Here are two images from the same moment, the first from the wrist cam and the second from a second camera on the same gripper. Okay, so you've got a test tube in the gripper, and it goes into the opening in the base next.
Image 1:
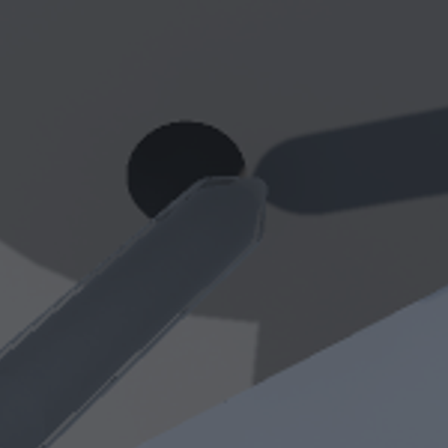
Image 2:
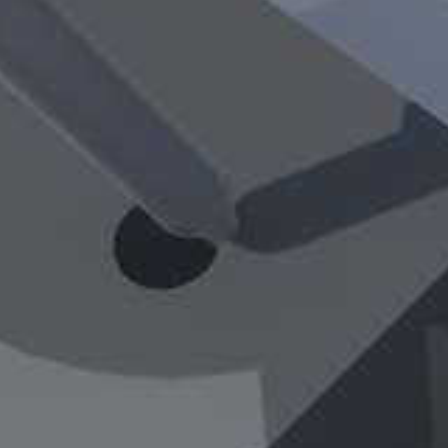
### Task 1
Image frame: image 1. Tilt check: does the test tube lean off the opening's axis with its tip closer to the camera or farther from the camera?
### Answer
closer

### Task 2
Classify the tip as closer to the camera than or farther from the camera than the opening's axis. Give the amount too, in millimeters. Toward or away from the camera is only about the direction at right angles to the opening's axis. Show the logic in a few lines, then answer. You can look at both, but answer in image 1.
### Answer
Image 1: tip at x=256, y=187, opening at x=185, y=176
Image 2: tip at x=229, y=232, opening at x=166, y=240
Let g be the gap along the axis, d the offset away from image 1's camera, and s the offset to the right in image 1
s ≈ 7.0 mm
In image 1 it looks -0.4 mm out along the axis: 0.44 g + 0.9 d - 0.04 s = -0.4
In image 2 it looks -1.5 mm out along the axis: 0.55 g - 0.78 d - 0.29 s = -1.5
Solving: g = 0.5 mm, d = -0.4 mm
Answer: closer, 0.4 mm

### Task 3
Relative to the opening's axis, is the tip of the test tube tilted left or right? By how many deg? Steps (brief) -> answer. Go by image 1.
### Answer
Tip at x=256, y=187
30 mm back along its center line: x=109, y=320
If it were straight, that would be at x=229, y=341
The difference has a component of 121.3 px left
At about 11.8 px/mm, that's 121.3 / 11.8 = 10.3 mm
Its tail end leans asin(10.3 / 30) = 20° that way, so its tip points right
Answer: right, 20 deg

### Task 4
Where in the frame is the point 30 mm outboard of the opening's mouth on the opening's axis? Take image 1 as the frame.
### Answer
x=146, y=326

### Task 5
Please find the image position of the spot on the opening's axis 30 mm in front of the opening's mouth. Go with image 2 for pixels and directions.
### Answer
x=108, y=70

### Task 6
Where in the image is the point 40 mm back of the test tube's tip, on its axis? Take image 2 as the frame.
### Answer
x=17, y=31

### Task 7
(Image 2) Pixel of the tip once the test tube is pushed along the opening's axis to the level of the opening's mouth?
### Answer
x=230, y=234

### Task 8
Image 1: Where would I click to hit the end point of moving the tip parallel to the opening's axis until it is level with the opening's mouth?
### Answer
x=257, y=185

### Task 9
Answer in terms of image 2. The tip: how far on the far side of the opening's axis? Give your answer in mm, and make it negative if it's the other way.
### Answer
-1.9
